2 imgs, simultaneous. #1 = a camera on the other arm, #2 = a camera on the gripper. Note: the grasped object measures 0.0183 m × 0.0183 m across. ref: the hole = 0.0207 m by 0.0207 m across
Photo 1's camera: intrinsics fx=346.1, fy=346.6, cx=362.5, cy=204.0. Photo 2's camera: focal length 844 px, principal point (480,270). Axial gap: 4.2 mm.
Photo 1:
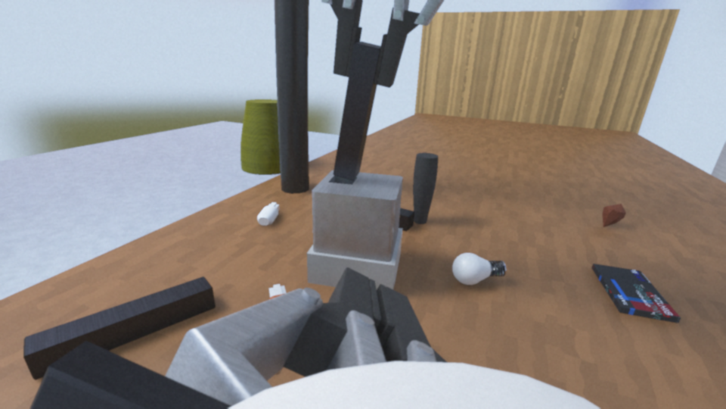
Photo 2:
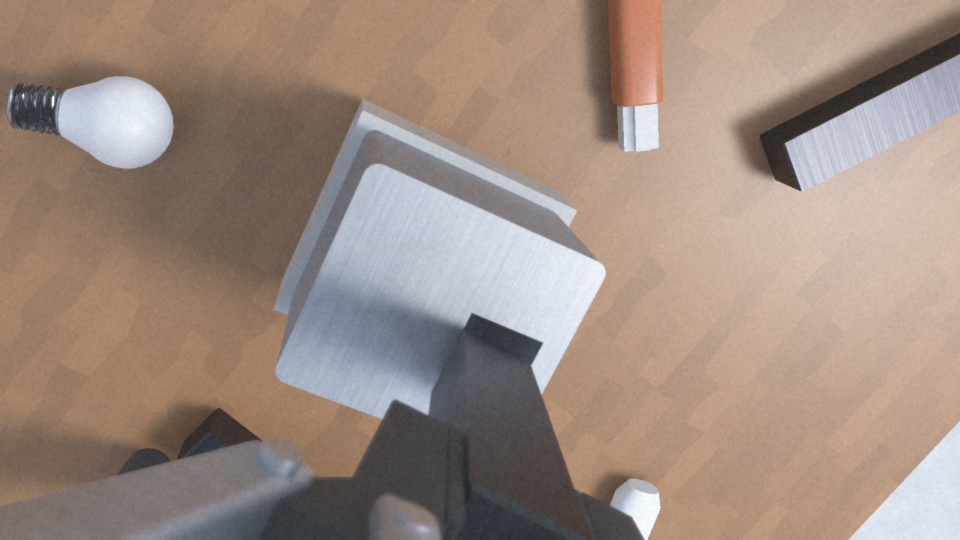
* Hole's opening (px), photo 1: (343,179)
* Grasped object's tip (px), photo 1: (346,174)
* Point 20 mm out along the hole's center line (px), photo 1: (343,156)
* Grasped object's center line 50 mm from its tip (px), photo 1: (356,117)
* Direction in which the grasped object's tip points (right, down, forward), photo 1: [-0.19, 0.84, 0.51]
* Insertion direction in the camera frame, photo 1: [-0.04, 0.92, 0.38]
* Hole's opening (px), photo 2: (490,362)
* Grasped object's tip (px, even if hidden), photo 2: (480,375)
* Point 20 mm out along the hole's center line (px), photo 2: (502,397)
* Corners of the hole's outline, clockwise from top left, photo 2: (471,312), (543,342), (507,410), (436,382)
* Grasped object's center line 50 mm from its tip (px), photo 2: (486,441)
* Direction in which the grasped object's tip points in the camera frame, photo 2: [-0.02, -0.13, 0.99]
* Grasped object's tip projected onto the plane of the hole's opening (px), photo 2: (478,368)
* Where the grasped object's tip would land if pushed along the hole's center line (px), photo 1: (346,178)
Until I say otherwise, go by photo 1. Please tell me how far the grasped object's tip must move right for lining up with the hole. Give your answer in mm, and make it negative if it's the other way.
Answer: -3
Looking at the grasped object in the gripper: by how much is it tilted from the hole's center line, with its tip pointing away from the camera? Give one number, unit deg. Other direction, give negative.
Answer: 9
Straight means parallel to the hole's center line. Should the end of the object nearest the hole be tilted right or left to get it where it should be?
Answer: right
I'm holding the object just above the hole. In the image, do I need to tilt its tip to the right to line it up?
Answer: Yes
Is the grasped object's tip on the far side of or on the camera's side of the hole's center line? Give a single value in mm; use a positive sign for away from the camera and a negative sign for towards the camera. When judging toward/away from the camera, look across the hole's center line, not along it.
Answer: 2
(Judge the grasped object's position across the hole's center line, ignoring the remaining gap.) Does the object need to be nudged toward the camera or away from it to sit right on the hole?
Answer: Toward it
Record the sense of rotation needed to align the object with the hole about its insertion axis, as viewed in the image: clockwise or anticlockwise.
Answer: anticlockwise
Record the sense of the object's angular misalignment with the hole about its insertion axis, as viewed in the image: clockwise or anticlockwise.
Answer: clockwise
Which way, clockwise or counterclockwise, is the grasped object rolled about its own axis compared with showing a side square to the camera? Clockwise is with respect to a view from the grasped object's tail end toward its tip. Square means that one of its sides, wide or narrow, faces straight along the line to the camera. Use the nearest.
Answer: Clockwise
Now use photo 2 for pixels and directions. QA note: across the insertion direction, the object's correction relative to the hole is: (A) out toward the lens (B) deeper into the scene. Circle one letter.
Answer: A
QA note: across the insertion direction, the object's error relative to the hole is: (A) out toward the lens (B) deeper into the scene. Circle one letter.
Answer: B
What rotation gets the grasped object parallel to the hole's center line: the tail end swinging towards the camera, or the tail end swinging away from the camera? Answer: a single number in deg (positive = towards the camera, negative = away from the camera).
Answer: -12
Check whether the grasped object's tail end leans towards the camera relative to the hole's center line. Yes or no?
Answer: Yes
